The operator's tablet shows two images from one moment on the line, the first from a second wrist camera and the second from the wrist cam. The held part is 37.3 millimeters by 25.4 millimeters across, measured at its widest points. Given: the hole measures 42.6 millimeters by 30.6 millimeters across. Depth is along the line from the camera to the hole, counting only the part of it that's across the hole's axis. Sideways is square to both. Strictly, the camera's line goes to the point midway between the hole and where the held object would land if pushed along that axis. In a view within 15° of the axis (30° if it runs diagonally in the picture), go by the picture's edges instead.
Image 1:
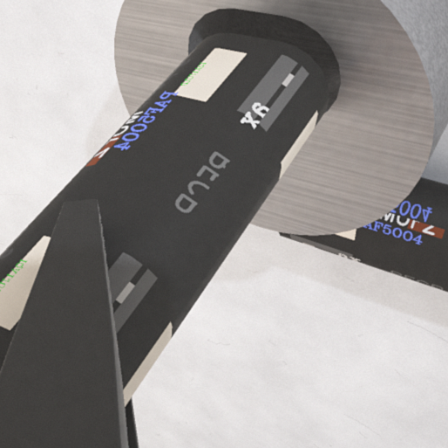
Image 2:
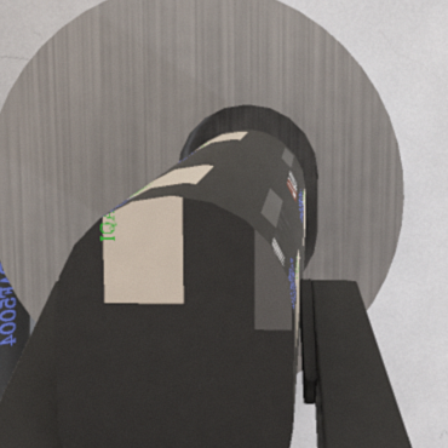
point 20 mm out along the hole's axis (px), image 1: (225, 109)
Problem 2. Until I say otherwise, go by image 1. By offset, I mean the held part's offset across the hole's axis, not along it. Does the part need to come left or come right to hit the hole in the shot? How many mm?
Left, 1.9 mm
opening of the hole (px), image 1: (260, 67)
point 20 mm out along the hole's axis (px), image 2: (241, 216)
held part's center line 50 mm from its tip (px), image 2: (223, 263)
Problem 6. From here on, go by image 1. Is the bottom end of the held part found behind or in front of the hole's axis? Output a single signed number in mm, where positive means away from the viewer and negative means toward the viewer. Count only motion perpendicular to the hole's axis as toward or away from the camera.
-1.2
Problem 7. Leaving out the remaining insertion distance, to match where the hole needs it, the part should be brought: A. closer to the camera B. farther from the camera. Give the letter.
B
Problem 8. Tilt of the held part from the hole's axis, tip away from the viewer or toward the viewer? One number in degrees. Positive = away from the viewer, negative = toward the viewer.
0
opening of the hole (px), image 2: (247, 202)
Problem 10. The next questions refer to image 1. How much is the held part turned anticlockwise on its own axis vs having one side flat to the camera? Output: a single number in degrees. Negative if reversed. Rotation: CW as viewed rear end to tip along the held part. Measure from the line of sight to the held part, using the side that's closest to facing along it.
34
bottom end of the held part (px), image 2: (245, 217)
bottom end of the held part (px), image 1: (257, 82)
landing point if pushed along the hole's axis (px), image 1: (268, 68)
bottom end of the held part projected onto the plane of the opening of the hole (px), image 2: (247, 213)
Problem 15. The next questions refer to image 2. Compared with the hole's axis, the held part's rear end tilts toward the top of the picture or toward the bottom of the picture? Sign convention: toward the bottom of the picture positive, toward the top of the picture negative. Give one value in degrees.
0
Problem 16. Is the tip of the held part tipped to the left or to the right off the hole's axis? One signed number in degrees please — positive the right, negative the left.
0
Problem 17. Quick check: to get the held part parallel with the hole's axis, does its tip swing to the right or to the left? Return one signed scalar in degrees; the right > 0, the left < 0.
0
